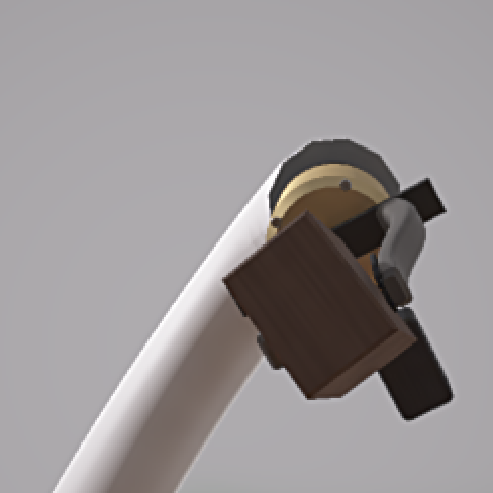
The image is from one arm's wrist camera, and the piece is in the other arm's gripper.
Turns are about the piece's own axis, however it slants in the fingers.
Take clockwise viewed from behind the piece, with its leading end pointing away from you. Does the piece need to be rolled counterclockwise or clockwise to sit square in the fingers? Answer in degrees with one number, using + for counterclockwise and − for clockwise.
11
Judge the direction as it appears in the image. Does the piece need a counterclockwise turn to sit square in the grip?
no
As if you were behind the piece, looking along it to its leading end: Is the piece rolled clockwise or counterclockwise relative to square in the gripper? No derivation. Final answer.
clockwise
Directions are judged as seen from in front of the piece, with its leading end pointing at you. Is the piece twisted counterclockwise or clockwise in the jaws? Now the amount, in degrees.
11 deg counterclockwise
